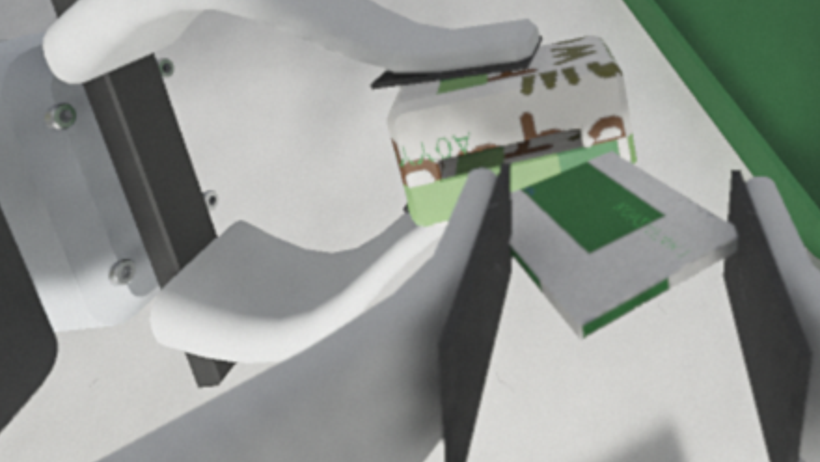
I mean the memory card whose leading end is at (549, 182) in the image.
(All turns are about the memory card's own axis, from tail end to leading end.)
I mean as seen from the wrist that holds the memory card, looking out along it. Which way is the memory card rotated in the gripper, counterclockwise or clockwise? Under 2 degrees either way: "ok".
counterclockwise
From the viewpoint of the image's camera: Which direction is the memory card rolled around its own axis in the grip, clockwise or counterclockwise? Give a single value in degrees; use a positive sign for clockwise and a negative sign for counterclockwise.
-10.9
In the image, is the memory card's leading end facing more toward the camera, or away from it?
away
